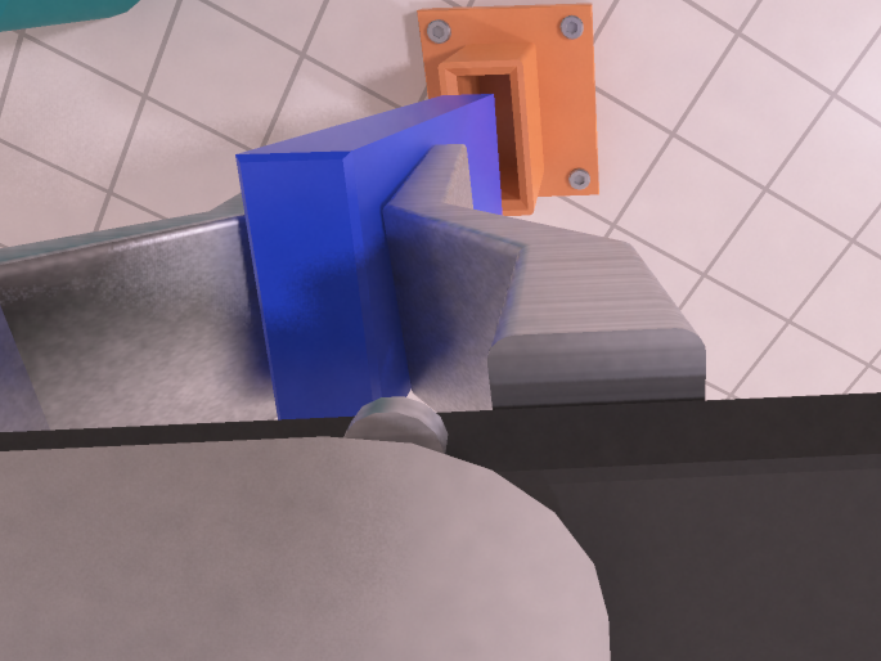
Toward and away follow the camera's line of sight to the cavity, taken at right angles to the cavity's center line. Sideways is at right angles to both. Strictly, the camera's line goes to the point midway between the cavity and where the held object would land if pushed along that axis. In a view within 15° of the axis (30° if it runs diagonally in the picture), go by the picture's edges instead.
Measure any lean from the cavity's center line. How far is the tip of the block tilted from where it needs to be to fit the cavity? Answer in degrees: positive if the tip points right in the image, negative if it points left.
+5°

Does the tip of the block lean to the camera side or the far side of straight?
It leans to the far side, by 6°.

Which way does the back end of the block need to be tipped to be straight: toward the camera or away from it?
The back end needs to be tipped away from the camera.

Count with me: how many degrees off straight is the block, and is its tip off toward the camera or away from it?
6 degrees, away from the camera.

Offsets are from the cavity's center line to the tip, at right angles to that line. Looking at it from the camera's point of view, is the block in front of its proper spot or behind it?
behind

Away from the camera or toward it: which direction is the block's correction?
Toward the camera.
